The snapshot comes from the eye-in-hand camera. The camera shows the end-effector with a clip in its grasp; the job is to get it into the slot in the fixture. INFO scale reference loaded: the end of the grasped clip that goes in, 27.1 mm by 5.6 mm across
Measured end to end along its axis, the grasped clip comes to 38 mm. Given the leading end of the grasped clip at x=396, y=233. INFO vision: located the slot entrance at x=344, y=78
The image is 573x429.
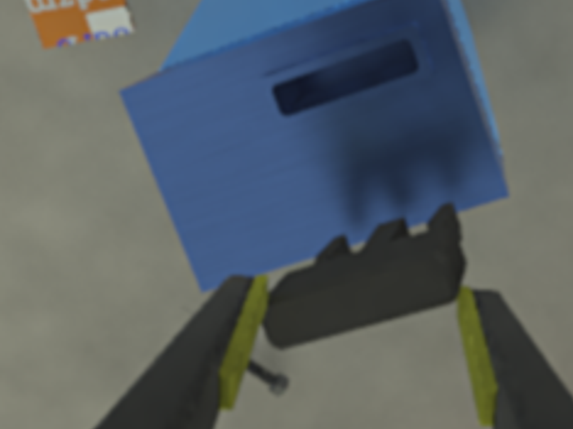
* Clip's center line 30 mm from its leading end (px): x=364, y=285
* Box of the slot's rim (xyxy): [269, 37, 421, 118]
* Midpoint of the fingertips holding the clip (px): x=362, y=294
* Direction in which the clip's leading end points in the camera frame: [0.21, -0.15, 0.96]
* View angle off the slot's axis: 12 degrees

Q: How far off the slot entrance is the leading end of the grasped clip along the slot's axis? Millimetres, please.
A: Unclear when looking along the axis: roughly 2 to 21 mm. A look from the side would settle it.
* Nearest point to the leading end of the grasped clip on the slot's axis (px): x=341, y=83
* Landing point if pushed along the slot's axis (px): x=398, y=224

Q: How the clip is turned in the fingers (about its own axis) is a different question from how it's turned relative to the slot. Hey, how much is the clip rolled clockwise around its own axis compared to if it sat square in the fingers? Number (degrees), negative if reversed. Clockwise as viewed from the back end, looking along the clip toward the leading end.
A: -23

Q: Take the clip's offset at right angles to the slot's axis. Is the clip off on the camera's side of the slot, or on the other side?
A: the other side

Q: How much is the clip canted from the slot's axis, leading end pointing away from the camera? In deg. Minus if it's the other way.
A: +1

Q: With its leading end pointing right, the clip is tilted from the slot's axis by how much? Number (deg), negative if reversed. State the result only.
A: +7

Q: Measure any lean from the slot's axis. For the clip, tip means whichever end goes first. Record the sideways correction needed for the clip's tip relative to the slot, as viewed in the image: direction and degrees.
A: Left, 7°

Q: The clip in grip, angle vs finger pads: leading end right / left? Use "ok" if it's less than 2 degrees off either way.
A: Right

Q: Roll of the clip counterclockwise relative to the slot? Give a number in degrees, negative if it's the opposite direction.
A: 0

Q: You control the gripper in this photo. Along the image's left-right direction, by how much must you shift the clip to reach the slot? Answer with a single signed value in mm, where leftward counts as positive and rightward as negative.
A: +19.3 mm

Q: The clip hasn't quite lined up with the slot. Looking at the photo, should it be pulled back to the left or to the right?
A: It should be pulled back to the left.
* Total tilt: 7 degrees
